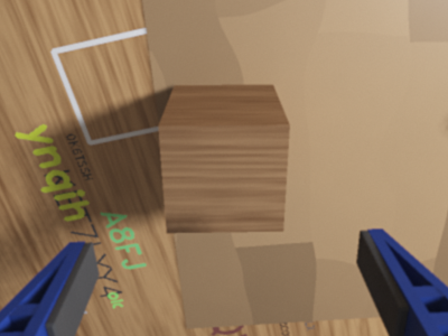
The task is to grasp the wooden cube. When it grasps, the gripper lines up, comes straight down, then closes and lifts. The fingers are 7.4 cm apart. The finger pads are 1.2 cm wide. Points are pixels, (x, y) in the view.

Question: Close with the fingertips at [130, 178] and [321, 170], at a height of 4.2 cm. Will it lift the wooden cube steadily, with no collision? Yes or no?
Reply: Yes
